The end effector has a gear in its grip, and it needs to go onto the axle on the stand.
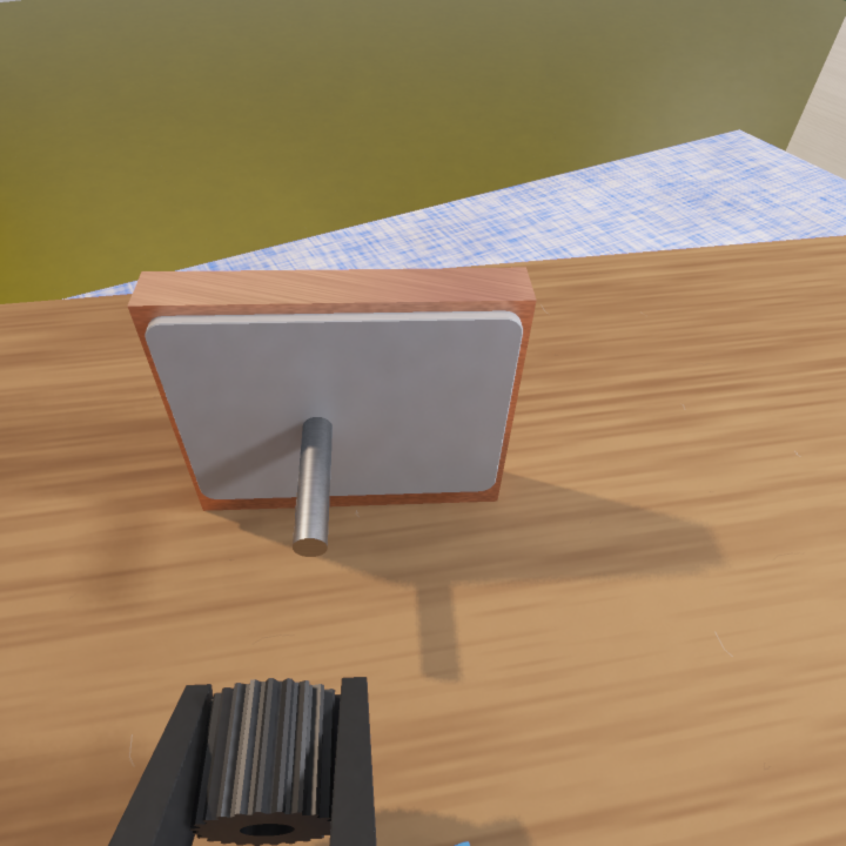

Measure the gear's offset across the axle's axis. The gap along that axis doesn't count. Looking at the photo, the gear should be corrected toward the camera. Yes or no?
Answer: Yes

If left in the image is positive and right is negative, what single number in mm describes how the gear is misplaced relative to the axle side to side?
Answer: +5 mm

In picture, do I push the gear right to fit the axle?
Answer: Yes

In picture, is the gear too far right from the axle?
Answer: No
